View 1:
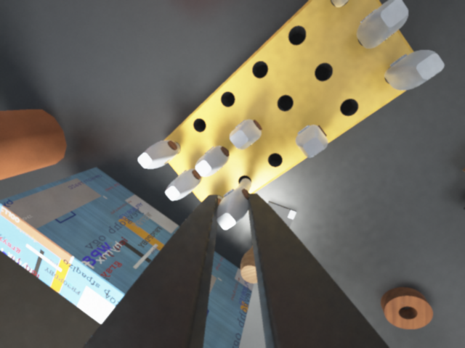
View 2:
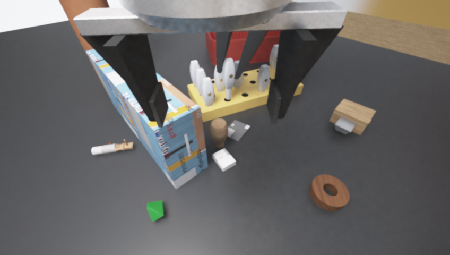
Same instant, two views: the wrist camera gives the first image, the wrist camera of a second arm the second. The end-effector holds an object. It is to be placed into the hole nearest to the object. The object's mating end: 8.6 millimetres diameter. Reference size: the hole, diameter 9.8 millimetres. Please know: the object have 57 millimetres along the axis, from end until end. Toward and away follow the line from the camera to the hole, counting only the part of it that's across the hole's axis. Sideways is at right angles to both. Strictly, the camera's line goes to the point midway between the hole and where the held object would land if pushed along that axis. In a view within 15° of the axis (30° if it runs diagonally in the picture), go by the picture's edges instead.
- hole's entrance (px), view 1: (244, 181)
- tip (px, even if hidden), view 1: (246, 183)
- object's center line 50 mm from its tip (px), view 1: (229, 215)
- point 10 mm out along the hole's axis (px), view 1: (242, 186)
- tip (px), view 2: (228, 97)
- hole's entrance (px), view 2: (227, 99)
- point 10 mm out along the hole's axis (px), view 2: (227, 93)
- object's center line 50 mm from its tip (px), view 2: (228, 64)
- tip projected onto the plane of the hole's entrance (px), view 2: (228, 99)
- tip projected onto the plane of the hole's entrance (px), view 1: (247, 182)
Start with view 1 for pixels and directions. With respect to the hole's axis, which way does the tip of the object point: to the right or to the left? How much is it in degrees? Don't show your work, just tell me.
left, 1 degree
